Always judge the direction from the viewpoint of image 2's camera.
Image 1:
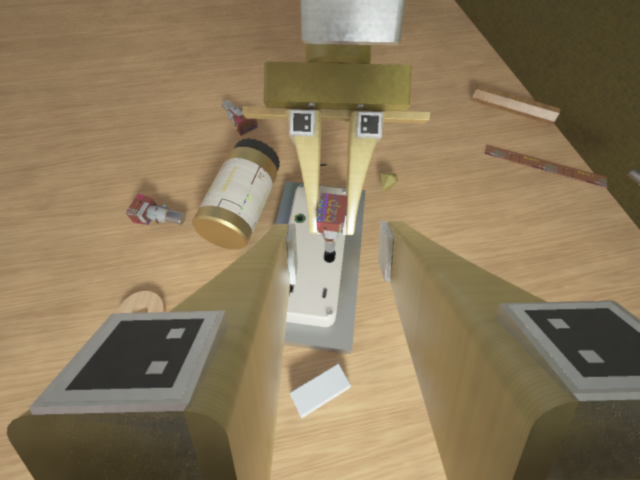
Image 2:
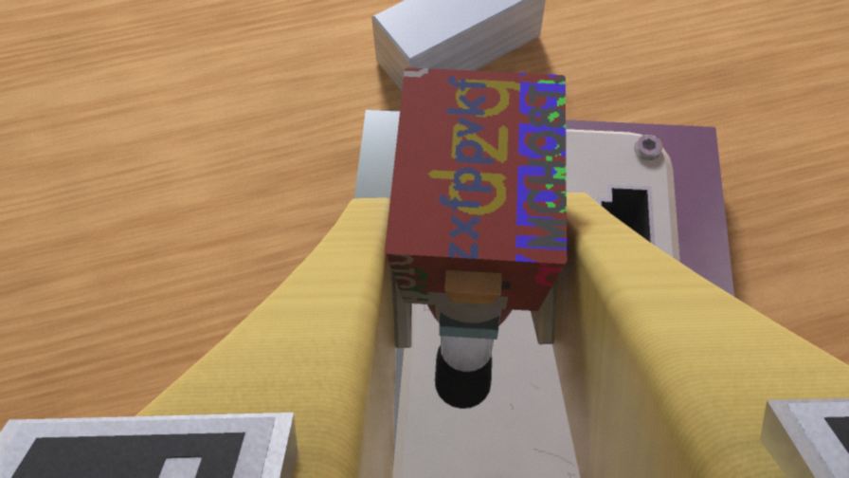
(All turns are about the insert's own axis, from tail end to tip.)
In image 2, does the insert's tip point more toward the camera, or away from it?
away

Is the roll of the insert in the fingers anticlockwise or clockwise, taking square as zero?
clockwise

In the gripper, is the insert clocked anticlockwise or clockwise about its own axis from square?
clockwise
